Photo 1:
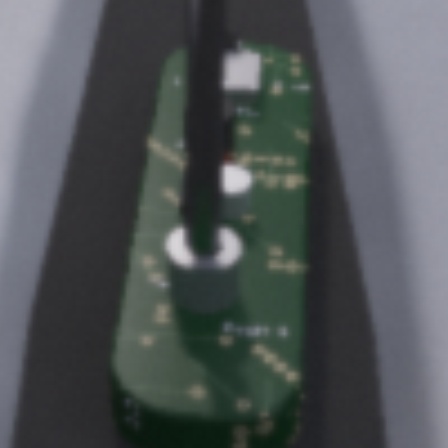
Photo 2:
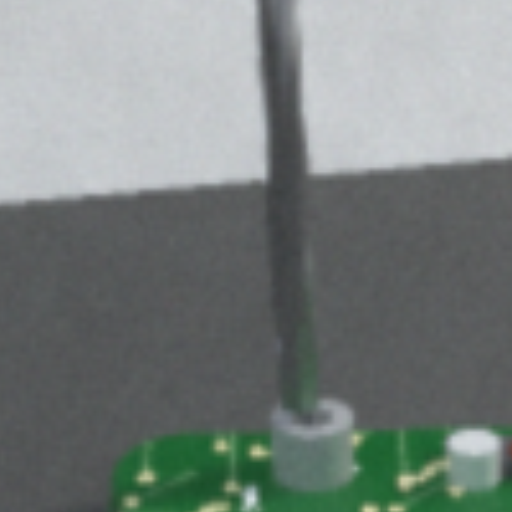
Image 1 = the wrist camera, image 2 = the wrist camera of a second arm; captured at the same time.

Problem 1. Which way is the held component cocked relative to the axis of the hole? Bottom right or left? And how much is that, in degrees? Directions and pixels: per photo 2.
1.4° right
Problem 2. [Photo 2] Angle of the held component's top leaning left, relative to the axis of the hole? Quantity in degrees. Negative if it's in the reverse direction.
1.4
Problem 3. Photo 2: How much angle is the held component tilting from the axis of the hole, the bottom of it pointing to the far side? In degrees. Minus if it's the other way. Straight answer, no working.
0.0
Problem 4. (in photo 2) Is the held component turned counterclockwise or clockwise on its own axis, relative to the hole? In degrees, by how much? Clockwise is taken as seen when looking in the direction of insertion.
Can't tell exactly from this view: somewhere between 3.0° clockwise and 26.0° counterclockwise. I'd look again from closer, or from another side.
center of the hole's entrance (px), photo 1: [204, 246]
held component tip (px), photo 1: [203, 243]
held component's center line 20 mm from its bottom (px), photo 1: [205, 96]
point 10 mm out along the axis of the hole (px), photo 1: [205, 173]
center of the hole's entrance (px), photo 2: [312, 417]
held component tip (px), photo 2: [299, 405]
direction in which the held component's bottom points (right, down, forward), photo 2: [0.01, 0.81, 0.59]
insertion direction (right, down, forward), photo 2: [-0.02, 0.81, 0.58]
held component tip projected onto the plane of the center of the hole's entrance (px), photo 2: [300, 417]
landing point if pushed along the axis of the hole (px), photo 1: [202, 253]
